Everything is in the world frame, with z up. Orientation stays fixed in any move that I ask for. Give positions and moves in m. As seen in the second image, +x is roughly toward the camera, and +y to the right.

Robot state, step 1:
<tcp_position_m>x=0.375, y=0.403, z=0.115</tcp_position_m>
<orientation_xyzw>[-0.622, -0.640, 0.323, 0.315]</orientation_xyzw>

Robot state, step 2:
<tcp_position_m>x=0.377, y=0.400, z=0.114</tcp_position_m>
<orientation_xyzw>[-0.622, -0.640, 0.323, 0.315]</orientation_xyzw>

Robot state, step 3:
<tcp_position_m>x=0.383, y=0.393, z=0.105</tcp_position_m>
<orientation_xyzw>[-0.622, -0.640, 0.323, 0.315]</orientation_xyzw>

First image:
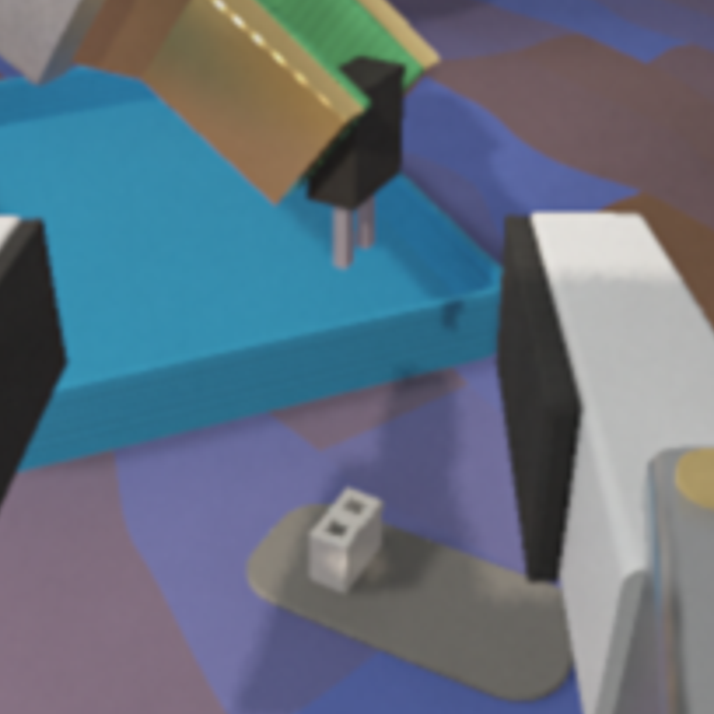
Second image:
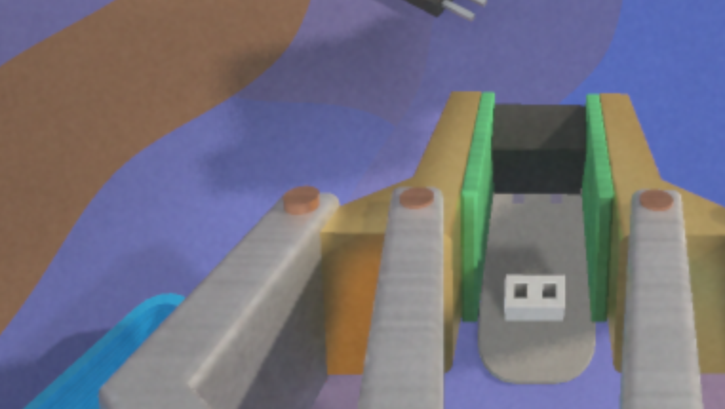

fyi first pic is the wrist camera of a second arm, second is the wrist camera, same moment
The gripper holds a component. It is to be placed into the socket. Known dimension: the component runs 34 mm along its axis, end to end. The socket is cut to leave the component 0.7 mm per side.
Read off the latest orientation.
[-0.622, -0.640, 0.323, 0.315]
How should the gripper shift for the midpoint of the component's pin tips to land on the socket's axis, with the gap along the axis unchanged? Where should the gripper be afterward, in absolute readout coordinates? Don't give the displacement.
x=0.384, y=0.393, z=0.105
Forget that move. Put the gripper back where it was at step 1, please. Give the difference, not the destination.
x=-0.008, y=0.010, z=0.010
